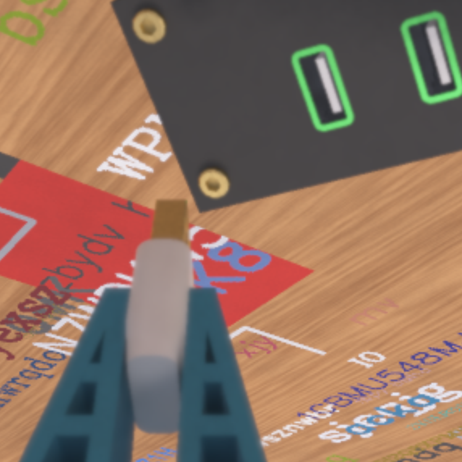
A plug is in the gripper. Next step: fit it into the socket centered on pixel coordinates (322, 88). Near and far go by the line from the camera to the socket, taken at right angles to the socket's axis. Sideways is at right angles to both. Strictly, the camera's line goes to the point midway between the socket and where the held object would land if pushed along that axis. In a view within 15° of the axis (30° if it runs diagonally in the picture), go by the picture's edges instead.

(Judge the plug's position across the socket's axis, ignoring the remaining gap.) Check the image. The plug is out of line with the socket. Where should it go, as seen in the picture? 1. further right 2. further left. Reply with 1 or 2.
1
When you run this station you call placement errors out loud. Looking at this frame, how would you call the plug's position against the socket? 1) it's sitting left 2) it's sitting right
1
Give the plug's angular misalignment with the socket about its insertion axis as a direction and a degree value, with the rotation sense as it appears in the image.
clockwise 22 deg
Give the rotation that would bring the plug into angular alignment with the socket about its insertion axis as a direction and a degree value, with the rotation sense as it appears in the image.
anticlockwise 22 deg
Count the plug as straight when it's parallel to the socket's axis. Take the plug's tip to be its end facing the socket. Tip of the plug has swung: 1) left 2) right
1
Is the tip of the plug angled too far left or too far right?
Too far left
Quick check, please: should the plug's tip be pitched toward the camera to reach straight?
No
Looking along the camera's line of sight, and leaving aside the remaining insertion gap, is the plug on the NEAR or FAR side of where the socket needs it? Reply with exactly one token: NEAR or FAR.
FAR
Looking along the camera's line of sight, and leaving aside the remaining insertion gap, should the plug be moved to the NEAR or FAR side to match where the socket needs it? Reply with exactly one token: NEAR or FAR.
NEAR
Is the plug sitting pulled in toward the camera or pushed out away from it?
Pushed out away from the camera, 16.3 mm.
